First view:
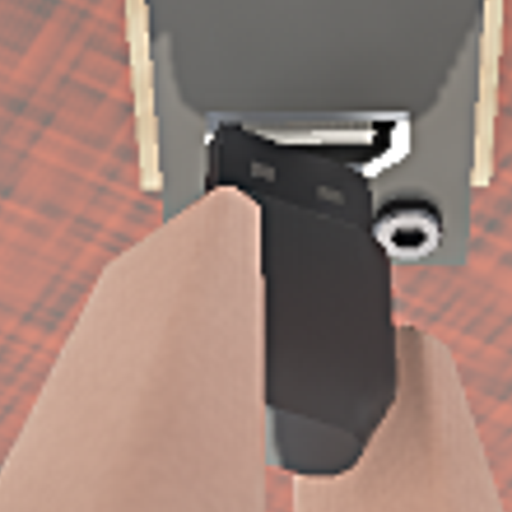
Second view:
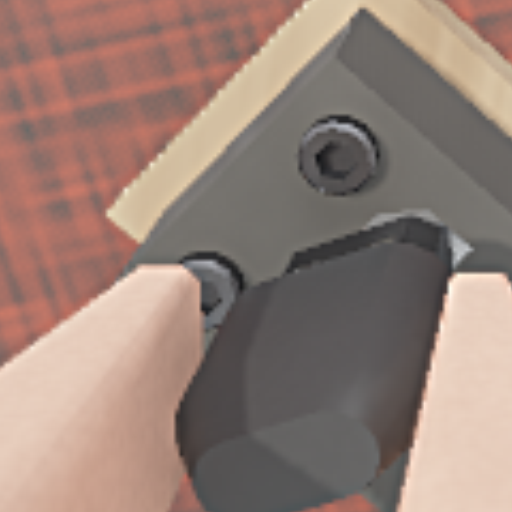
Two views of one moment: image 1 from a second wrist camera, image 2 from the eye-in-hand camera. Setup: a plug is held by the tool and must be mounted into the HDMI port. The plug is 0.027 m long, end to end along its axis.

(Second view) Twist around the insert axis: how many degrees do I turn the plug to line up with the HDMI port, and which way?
27°, counterclockwise
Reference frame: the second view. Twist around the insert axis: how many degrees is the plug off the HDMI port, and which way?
27°, clockwise
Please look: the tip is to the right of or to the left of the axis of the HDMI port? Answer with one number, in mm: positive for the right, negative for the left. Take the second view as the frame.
-1
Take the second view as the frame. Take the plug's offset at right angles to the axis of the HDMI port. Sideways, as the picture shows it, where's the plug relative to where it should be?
Too far left
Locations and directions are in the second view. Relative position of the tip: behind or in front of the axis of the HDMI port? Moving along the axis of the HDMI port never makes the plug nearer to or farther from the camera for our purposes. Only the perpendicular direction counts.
In front
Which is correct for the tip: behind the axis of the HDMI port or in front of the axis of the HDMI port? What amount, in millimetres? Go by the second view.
3 mm in front
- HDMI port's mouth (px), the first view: (307,143)
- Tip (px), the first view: (285,163)
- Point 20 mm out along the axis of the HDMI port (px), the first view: (309,333)
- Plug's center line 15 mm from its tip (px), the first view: (284,302)
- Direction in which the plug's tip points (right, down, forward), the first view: [0.01, -0.55, 0.84]
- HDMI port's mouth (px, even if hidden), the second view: (367,289)
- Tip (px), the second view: (362,256)
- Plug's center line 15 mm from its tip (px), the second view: (326,358)
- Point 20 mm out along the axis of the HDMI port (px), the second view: (316,438)
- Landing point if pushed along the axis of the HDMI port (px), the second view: (363,255)
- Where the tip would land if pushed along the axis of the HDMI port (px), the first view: (285,162)
